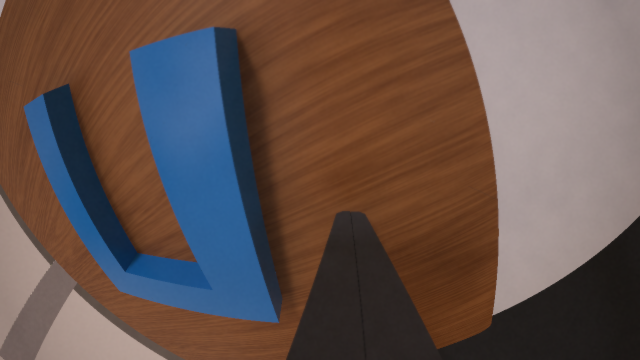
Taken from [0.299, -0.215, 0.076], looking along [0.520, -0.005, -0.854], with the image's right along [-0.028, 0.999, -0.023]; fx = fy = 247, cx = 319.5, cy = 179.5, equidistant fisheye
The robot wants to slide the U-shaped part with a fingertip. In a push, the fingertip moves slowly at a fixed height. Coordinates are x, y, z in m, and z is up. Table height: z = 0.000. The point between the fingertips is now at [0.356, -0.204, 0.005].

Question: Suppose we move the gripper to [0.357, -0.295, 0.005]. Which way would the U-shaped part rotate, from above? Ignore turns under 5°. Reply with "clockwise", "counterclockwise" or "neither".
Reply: counterclockwise
